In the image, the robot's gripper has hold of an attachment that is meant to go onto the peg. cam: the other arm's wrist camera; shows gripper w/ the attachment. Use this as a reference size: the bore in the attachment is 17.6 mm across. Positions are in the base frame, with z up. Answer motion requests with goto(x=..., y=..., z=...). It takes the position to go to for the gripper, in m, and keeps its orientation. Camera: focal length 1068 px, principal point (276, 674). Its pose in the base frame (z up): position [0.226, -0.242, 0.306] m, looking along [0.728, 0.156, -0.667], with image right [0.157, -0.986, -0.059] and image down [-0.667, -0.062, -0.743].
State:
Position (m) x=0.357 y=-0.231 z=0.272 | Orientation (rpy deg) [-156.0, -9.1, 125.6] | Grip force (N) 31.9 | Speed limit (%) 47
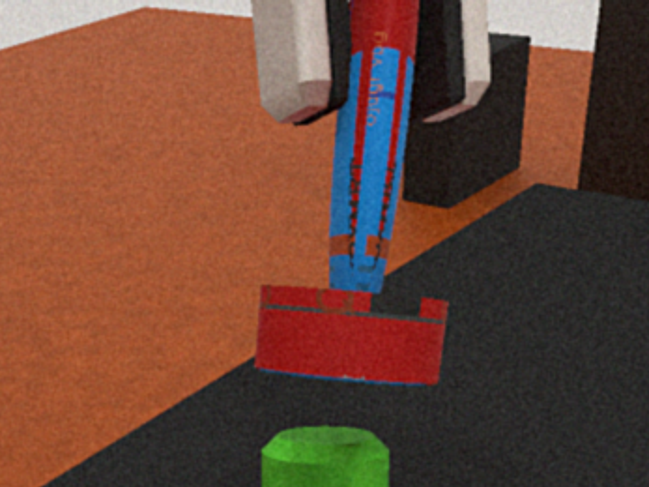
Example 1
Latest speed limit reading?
47%
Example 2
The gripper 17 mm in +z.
goto(x=0.357, y=-0.231, z=0.289)
